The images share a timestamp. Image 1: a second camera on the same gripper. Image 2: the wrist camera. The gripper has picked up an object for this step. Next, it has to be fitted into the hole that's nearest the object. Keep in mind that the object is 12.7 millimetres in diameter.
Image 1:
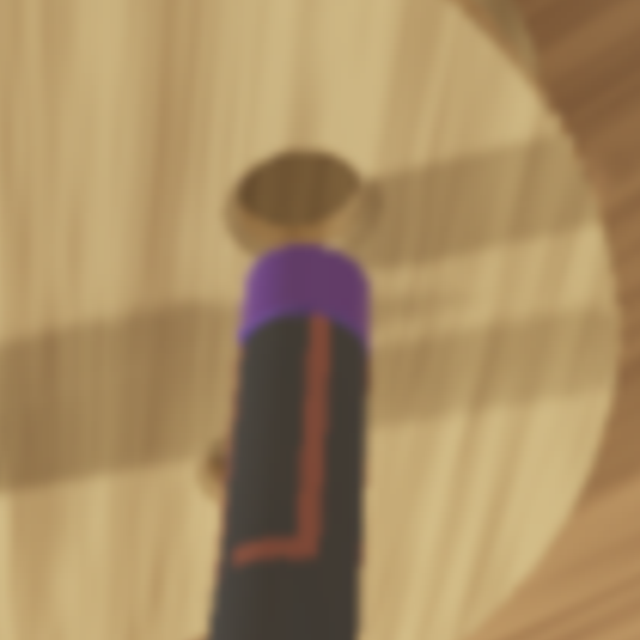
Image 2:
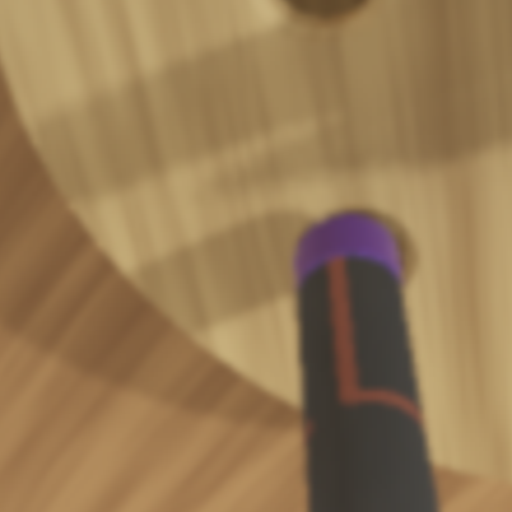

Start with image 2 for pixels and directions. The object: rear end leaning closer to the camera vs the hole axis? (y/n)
yes
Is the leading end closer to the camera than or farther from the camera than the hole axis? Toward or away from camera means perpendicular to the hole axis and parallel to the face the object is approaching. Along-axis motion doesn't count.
closer
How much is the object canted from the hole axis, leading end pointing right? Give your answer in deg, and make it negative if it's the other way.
-9.4
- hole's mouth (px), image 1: (303, 209)
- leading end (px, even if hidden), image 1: (308, 285)
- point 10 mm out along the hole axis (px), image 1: (317, 276)
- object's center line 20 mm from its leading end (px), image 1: (299, 433)
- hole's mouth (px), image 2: (356, 257)
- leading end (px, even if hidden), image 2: (345, 254)
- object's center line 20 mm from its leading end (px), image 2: (354, 342)
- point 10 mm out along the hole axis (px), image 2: (347, 298)
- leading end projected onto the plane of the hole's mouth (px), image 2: (351, 228)
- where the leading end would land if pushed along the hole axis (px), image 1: (299, 242)
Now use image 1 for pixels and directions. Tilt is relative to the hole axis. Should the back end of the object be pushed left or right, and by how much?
Right, 9.5°
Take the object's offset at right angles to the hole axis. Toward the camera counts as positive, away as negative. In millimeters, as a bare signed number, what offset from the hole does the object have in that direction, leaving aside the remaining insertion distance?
-4
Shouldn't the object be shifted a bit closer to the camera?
Yes
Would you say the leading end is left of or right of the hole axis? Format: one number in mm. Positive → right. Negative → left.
-1
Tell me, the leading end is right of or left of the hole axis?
left
